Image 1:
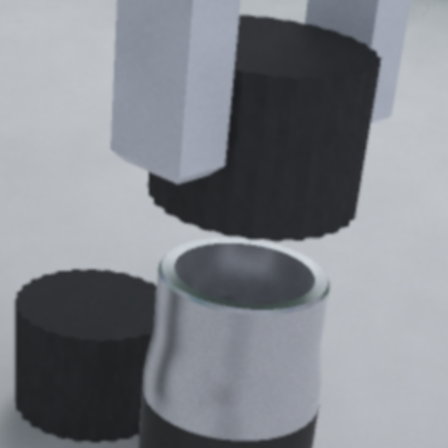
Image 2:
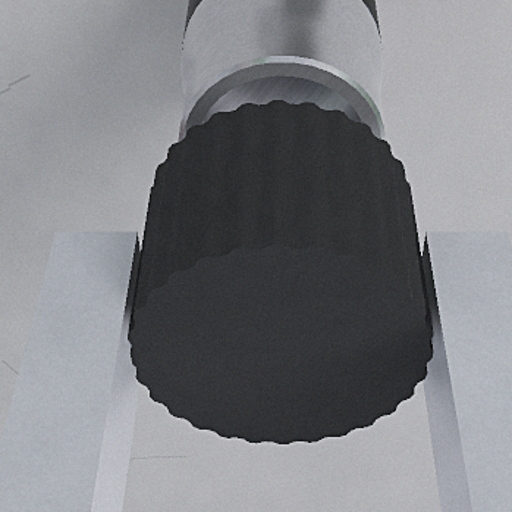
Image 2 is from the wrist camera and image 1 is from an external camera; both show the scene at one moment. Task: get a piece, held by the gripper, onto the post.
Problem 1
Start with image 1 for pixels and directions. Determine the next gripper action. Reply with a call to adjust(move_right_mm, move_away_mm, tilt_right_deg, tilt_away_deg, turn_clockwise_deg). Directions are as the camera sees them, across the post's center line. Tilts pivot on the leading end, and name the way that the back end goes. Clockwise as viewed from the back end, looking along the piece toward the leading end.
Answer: adjust(0.2, 0.1, 0, 0, 0)
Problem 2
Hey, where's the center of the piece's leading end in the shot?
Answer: (252, 198)
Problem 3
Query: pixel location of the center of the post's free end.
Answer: (245, 271)
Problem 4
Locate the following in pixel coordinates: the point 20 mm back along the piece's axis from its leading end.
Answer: (264, 99)
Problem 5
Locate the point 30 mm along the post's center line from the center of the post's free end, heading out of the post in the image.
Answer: (260, 131)
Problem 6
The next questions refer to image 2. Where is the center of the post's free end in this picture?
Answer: (282, 150)
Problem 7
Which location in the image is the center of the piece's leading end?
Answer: (280, 211)
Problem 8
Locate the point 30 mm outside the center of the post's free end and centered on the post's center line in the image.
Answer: (282, 270)
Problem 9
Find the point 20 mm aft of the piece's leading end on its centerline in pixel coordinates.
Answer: (280, 301)
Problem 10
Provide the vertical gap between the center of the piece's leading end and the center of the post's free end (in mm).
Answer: 16.3
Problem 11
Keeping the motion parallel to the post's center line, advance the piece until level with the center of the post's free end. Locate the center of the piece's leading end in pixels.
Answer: (280, 150)
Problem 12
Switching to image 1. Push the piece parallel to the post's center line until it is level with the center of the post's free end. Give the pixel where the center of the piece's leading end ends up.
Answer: (244, 272)
